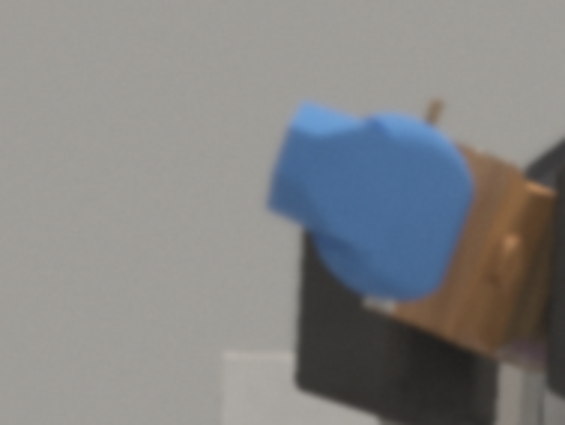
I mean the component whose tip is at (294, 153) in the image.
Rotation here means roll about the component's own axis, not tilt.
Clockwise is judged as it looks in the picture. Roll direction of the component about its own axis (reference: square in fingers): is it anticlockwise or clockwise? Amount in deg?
Clockwise, 19.1°

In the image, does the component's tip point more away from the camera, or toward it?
Toward
